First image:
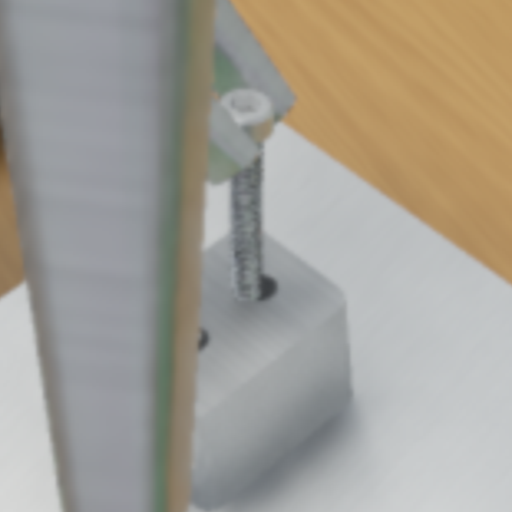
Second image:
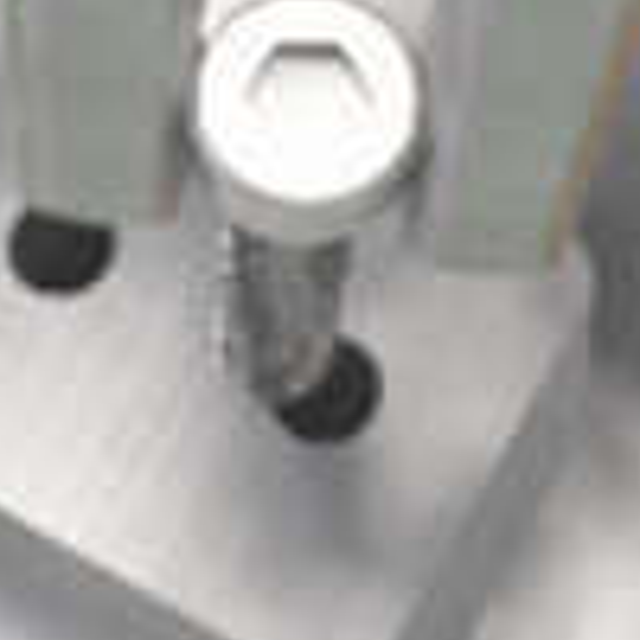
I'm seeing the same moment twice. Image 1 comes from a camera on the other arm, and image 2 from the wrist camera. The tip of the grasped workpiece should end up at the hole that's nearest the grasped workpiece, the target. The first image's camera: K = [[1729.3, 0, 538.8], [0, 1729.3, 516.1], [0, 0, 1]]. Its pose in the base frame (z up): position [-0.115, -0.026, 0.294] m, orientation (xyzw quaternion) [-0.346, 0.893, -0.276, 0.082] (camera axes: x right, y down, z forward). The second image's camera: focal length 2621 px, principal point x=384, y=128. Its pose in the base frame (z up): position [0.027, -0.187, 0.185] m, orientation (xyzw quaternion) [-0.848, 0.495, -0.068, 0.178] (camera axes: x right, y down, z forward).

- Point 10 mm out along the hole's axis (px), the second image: x=309, y=334

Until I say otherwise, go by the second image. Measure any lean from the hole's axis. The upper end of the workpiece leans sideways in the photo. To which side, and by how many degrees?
Right, 6.2°
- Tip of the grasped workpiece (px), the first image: x=246, y=291

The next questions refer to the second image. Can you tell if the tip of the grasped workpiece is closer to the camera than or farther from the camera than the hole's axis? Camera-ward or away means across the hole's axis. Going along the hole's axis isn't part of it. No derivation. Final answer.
Farther

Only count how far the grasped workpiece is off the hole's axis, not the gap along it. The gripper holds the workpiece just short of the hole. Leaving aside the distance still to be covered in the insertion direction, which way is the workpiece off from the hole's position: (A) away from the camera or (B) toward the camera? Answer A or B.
A
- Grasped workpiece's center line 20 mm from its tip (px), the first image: x=246, y=206
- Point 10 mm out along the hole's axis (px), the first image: x=256, y=250
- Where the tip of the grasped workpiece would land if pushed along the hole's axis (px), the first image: x=247, y=296
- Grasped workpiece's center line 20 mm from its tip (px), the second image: x=287, y=248
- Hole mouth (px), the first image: x=261, y=287
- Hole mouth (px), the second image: x=325, y=389

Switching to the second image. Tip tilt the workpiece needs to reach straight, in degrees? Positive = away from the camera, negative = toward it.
-5.3°
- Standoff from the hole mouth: 1.5 mm
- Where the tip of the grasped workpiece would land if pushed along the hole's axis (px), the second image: x=276, y=358
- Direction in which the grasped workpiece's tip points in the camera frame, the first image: [-0.12, 0.64, 0.76]

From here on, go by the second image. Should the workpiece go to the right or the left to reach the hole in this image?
The right

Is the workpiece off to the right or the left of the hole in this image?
The left
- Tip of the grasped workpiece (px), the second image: x=274, y=350
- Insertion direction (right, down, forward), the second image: [0.06, 0.37, 0.93]
